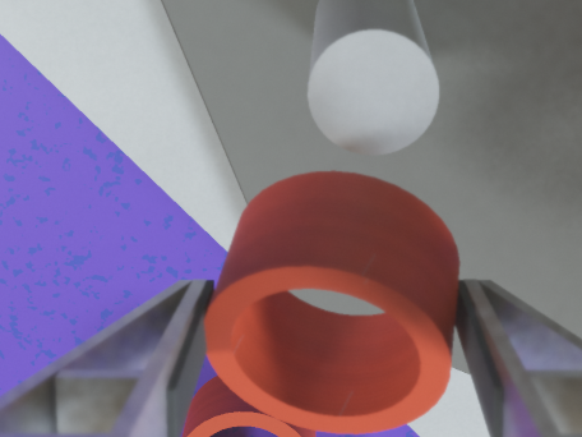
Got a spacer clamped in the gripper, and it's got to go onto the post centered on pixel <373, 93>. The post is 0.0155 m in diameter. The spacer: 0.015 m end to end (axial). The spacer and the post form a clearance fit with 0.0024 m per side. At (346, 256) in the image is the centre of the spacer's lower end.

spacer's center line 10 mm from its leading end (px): (332, 321)
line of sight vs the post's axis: 18 deg
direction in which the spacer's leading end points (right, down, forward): [0.16, -0.58, 0.79]
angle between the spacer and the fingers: 29 deg
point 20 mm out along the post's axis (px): (379, 155)
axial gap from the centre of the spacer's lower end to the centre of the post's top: 6.0 mm
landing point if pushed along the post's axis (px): (346, 233)
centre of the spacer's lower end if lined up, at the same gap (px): (375, 110)
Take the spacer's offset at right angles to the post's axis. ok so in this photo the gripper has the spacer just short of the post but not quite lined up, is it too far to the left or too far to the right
too far to the left
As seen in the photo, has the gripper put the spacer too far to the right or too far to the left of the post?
It has put it too far to the left.
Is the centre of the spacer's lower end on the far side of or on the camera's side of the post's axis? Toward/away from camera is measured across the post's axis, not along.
far side
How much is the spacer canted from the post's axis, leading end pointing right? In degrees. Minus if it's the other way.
10
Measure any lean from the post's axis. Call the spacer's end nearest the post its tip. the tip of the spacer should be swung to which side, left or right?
left
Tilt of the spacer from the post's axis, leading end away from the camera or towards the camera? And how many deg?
towards, 18 deg
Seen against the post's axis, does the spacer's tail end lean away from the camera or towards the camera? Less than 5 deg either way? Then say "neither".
away
